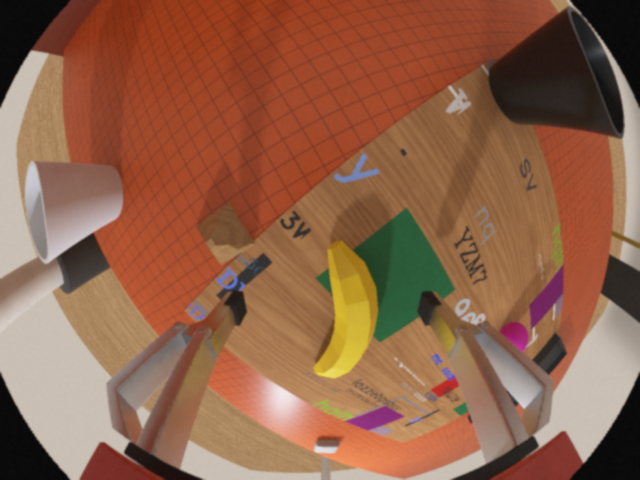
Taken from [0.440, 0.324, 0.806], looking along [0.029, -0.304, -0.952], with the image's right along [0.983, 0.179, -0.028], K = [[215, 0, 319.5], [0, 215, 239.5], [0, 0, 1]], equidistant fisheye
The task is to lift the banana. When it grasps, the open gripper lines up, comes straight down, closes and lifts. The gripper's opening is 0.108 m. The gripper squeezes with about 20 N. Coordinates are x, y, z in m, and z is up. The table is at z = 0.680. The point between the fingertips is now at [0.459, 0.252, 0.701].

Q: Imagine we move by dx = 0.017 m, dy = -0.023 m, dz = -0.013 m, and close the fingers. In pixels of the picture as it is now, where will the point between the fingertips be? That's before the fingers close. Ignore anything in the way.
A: [350, 324]

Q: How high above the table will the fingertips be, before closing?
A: 0.008 m

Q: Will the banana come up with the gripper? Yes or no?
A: Yes

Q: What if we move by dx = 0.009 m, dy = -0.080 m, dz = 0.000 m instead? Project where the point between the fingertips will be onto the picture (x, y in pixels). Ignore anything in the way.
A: [322, 382]

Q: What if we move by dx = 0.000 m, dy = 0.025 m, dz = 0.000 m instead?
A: [343, 267]

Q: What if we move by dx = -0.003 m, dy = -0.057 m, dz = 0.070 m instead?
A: [307, 453]
